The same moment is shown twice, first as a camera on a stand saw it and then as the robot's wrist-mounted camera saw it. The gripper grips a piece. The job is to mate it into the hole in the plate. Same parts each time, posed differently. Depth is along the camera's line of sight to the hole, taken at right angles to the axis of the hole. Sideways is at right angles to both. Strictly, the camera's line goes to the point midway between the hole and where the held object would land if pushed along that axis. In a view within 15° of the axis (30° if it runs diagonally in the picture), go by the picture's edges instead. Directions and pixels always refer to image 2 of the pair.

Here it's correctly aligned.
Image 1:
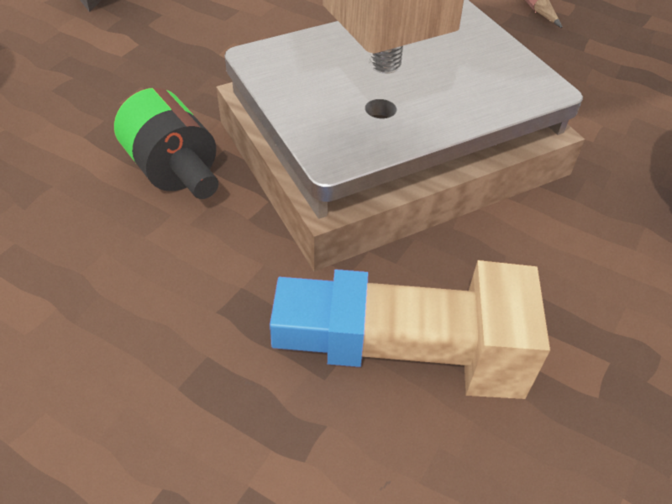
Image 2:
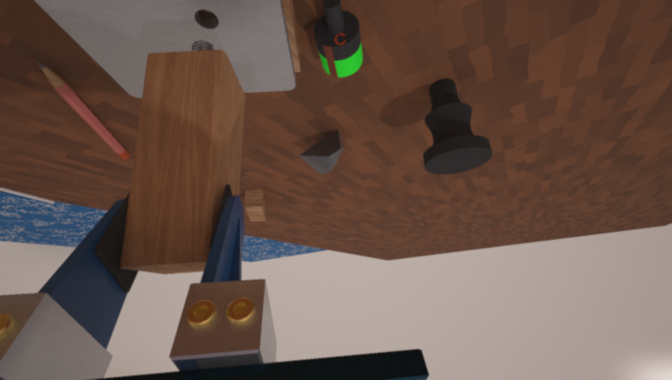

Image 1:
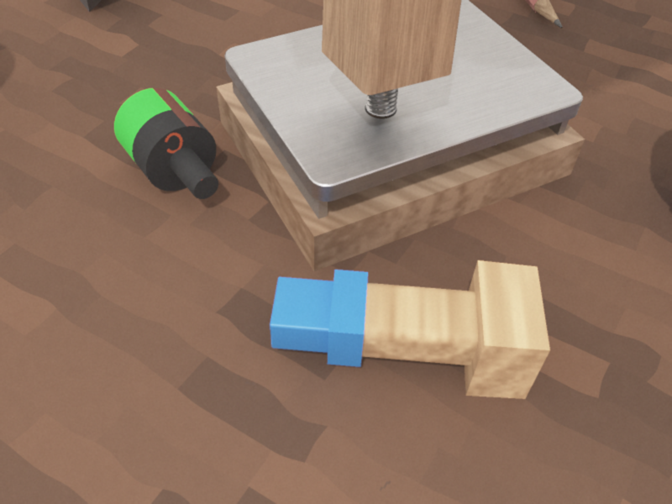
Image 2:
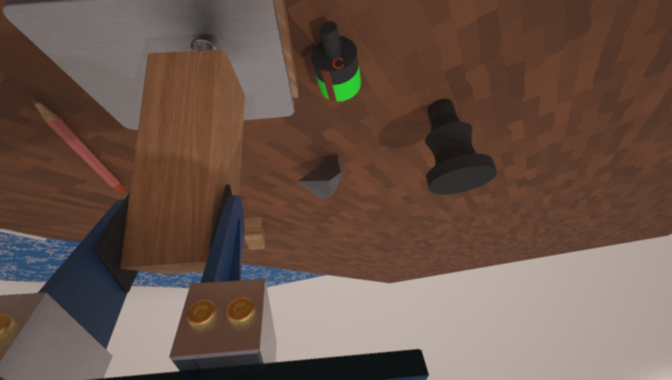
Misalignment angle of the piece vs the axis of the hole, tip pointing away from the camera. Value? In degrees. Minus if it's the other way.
-4.9
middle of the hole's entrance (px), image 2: (203, 48)
